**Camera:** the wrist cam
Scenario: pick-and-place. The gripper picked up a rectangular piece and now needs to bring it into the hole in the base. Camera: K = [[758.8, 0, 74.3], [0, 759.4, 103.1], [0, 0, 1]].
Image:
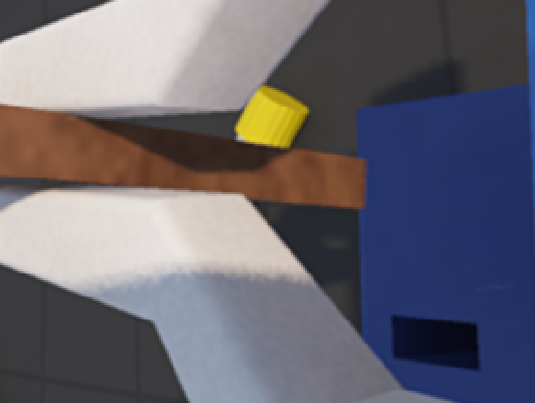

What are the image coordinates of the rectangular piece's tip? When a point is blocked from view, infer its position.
(327, 183)

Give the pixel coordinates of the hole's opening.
(433, 341)

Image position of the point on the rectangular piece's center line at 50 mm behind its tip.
(38, 148)

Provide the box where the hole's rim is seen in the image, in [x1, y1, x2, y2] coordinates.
[391, 314, 480, 372]

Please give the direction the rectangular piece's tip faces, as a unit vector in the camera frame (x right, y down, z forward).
[0.82, 0.13, 0.56]

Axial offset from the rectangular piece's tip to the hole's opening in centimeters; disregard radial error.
2.61 cm

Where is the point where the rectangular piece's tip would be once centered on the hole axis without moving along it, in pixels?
(330, 349)

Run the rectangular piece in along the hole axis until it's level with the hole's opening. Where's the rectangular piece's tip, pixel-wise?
(426, 195)

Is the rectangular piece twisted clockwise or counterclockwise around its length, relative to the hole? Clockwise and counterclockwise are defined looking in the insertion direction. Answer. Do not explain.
Clockwise

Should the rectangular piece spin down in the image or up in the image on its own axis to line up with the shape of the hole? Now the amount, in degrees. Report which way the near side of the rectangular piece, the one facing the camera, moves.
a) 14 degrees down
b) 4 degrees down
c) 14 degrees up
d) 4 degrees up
d

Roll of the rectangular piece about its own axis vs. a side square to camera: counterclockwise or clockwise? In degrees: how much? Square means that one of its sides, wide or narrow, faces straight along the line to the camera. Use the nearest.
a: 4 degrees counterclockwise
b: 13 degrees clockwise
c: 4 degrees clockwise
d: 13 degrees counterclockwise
a
